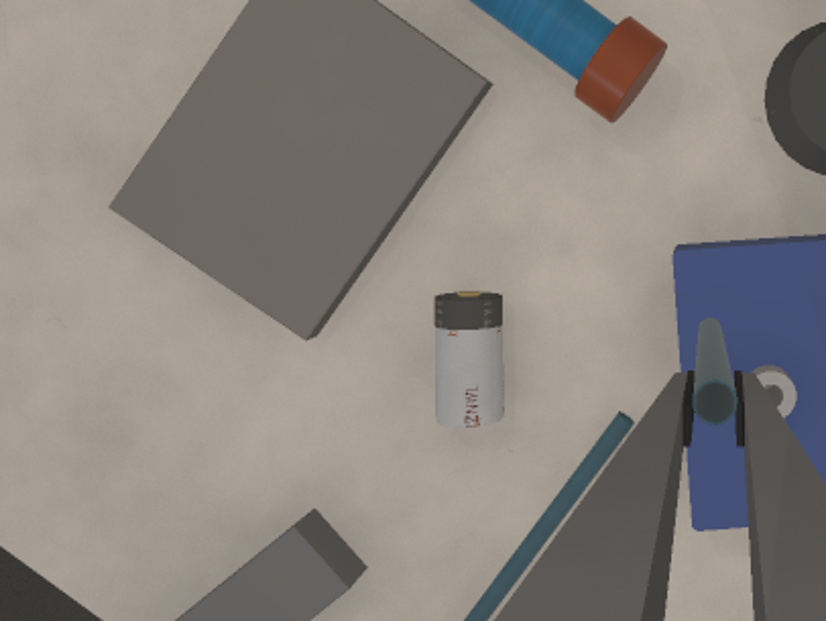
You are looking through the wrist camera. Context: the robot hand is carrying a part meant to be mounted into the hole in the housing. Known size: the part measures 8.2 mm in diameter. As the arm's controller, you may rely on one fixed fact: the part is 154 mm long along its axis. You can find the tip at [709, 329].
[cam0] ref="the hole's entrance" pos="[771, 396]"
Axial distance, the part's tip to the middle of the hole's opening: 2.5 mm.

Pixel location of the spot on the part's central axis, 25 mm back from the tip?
[710, 335]
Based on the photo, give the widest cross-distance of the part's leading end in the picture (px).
23
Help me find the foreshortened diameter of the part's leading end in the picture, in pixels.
22
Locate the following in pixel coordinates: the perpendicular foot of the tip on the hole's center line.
[771, 398]
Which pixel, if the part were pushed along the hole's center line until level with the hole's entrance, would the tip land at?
[709, 327]
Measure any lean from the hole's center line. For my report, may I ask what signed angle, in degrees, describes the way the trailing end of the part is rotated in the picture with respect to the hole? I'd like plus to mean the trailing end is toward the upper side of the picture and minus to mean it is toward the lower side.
+4°
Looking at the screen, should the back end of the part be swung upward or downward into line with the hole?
downward
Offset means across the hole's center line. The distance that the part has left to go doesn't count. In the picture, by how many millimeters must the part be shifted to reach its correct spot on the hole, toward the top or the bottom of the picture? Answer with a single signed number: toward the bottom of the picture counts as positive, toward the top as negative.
+25 mm
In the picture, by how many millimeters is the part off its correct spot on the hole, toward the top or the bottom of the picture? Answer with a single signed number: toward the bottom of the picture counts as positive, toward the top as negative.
-25 mm
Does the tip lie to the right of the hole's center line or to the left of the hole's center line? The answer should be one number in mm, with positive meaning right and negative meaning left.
-22
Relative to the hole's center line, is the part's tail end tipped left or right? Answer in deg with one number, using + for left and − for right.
+1
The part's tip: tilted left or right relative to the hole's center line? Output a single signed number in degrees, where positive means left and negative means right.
-1
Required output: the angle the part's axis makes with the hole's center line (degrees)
4
